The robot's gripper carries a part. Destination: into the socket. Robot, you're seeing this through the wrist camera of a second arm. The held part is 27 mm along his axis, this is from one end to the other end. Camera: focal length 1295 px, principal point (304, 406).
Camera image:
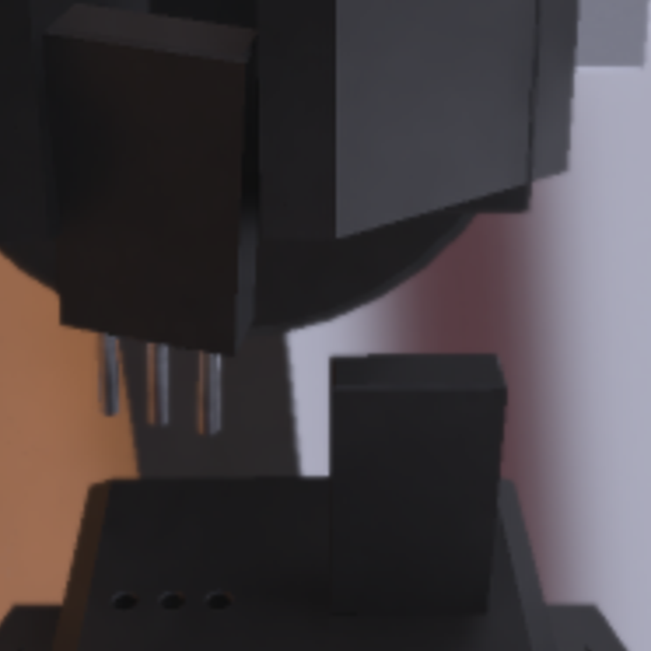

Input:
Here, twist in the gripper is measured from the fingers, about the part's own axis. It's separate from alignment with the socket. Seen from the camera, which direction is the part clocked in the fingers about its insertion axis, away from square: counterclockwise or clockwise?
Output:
clockwise
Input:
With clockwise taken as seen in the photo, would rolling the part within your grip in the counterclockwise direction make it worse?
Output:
No
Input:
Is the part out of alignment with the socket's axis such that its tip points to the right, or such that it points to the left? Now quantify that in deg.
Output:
3° left
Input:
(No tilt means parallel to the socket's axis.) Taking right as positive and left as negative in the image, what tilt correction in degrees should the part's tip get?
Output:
3°
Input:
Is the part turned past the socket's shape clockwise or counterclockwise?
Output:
clockwise
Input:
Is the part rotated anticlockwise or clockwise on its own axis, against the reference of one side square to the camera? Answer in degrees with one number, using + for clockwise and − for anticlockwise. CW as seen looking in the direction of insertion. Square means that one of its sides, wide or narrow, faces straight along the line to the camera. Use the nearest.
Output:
18
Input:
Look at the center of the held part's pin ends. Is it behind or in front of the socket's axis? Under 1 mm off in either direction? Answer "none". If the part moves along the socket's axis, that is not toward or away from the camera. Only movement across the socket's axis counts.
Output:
none
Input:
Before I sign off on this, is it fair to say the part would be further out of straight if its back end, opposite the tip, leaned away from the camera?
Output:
No
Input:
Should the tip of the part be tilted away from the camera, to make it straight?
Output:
No
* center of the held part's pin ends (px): (158, 419)
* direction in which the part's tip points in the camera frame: [-0.06, 0.80, 0.60]
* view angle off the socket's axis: 50°
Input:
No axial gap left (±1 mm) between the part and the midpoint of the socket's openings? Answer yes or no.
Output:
no
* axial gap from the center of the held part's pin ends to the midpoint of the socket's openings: 16 mm
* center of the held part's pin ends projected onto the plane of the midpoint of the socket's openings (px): (172, 599)
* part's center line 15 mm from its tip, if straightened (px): (142, 215)
